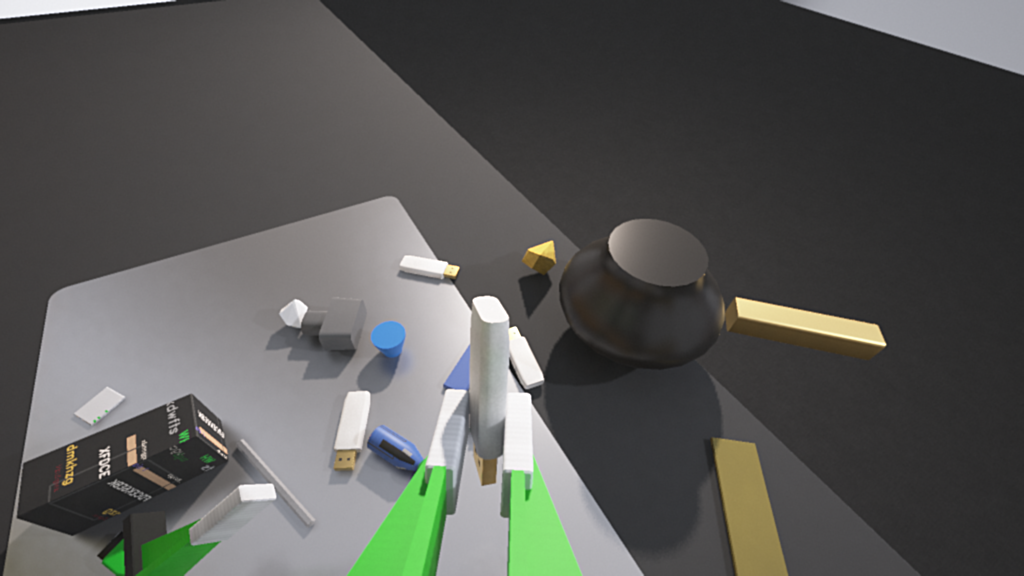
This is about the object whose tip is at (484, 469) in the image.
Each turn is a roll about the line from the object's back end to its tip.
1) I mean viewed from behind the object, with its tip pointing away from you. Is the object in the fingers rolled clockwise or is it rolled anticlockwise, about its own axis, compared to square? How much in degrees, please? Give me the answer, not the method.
Anticlockwise, 17 degrees
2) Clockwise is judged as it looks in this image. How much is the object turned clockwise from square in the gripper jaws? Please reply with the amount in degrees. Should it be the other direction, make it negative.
-17
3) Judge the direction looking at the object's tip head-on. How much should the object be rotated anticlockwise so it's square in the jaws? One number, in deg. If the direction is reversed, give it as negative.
17
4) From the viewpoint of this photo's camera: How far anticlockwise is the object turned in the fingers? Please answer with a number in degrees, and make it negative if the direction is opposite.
17
